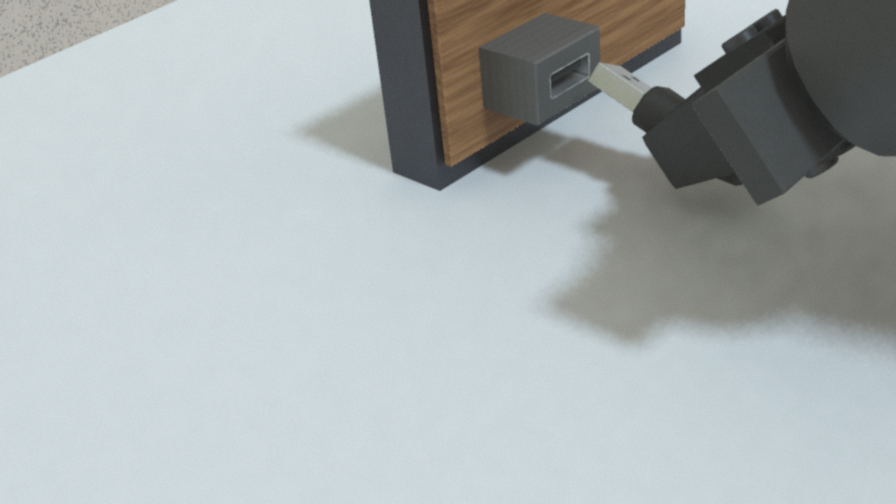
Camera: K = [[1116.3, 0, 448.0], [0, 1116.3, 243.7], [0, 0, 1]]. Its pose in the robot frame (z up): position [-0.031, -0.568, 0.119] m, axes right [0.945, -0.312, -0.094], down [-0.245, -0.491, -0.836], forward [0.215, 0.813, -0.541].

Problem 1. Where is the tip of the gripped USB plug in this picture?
[603, 73]

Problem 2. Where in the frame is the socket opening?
[570, 75]

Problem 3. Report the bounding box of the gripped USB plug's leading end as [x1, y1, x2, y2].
[586, 61, 620, 84]

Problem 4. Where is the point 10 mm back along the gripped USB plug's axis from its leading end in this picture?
[641, 99]

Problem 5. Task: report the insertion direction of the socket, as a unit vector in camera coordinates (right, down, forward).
[-0.72, -0.32, 0.61]

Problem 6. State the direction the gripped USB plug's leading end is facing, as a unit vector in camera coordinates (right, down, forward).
[-0.72, -0.59, 0.37]

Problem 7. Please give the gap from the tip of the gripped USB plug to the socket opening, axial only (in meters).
0.0045

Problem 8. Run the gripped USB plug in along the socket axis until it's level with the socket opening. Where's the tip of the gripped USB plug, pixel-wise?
[586, 68]

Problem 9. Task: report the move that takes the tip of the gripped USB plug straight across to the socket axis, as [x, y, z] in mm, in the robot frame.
[-4.7, -2.6, 0.4]

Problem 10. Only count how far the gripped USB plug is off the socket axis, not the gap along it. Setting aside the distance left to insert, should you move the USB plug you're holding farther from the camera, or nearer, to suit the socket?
Nearer

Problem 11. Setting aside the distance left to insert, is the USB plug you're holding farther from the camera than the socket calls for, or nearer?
Farther

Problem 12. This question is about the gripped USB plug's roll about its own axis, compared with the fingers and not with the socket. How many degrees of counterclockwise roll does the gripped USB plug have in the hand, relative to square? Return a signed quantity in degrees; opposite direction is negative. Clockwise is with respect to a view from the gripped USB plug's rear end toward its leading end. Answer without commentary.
-29

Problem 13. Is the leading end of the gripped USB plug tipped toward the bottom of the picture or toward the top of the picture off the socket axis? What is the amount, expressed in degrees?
18° up

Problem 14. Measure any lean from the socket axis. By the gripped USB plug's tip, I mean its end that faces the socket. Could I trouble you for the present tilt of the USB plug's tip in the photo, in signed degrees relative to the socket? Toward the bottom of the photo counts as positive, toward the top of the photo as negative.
-18°

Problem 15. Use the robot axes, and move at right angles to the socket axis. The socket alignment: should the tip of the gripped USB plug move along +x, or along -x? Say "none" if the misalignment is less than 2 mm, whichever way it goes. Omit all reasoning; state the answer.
-x

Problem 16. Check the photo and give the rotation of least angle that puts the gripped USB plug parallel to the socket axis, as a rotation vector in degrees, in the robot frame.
[-18, -10, -1]

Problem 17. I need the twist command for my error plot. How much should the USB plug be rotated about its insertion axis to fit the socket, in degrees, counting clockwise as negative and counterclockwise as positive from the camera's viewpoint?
29°

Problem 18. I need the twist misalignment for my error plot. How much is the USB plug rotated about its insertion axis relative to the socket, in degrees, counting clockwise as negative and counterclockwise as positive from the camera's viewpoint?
-29°

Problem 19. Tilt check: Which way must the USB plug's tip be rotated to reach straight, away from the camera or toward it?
The tip must be rotated 12° away from the camera.

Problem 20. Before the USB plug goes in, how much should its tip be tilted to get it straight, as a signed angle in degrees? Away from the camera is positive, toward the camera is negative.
+12°

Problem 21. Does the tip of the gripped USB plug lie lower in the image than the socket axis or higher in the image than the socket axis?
higher
